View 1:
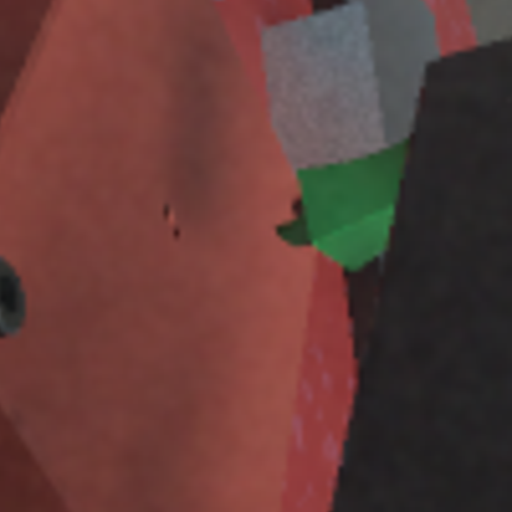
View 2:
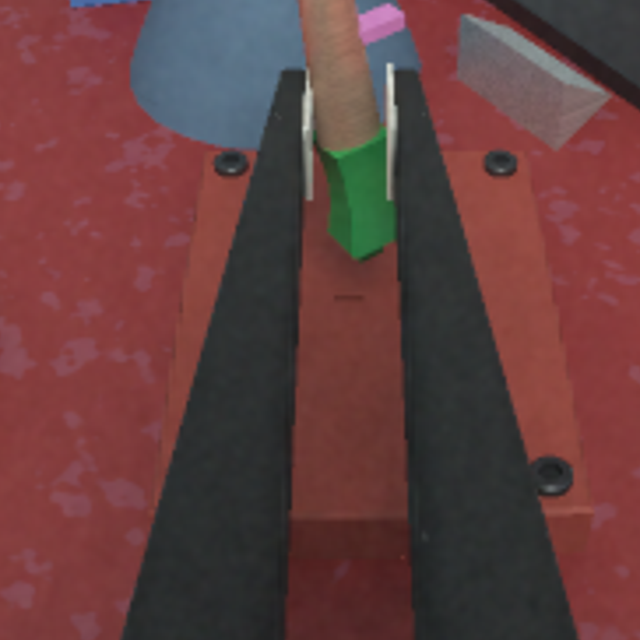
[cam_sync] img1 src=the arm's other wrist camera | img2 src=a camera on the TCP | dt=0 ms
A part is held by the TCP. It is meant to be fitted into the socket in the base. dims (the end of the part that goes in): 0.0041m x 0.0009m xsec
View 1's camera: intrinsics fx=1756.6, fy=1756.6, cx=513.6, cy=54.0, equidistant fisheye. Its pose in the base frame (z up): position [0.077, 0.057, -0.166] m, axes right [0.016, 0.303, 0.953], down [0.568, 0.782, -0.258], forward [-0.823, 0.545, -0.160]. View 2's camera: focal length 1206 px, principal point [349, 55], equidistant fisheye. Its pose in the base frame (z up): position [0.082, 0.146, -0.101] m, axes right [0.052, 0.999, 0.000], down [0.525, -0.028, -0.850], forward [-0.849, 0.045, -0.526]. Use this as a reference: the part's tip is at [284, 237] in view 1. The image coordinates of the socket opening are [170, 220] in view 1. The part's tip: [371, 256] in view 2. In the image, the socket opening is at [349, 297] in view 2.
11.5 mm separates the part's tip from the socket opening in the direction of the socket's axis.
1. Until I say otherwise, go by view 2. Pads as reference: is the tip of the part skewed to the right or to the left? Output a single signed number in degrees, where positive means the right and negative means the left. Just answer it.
8
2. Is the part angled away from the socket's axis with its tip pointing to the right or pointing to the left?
right
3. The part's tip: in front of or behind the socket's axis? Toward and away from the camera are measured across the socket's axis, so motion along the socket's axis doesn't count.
in front
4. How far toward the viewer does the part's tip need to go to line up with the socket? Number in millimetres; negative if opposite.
-3
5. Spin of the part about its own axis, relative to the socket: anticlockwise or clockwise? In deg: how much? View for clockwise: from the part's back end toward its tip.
Unclear from this view: probably between 4° clockwise and 42° anticlockwise. A closer look or another angle would help.
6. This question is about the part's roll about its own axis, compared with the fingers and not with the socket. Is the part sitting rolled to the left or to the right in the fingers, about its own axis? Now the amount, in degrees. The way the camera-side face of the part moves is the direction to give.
Can't tell exactly from this view: probably between 10° left and 37° right. I'd look again from closer, or from another side.
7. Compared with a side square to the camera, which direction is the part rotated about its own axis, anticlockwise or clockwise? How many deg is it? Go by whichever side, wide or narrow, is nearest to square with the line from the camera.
Hard to tell from this view: probably between 10° anticlockwise and 56° anticlockwise. A closer look or another angle would help.
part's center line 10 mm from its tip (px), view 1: [374, 201]
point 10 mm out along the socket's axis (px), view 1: [262, 196]
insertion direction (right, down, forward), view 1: [-0.95, 0.26, 0.16]
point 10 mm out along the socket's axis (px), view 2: [349, 249]
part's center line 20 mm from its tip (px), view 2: [351, 147]
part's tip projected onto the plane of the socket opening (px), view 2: [370, 311]
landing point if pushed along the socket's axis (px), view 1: [179, 264]
